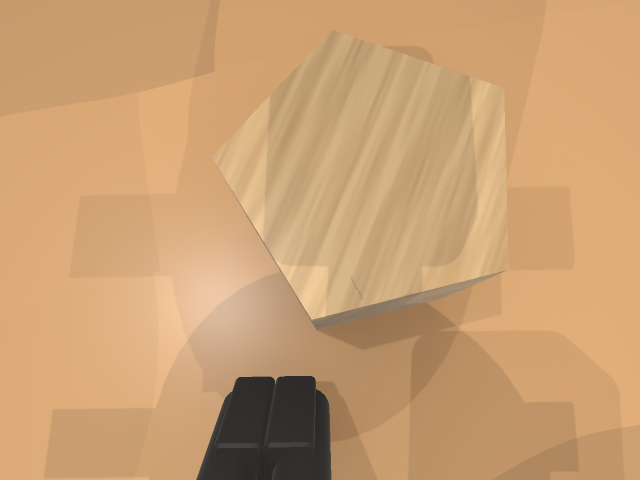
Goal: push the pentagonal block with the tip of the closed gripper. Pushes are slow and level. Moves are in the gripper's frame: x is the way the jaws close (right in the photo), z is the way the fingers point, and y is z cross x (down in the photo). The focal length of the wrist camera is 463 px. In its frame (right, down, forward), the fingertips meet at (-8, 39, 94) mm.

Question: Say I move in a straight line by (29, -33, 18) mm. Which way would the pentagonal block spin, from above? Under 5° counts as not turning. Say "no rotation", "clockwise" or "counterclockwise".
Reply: counterclockwise

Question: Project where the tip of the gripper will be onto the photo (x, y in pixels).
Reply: (409, 248)

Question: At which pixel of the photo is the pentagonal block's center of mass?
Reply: (364, 202)
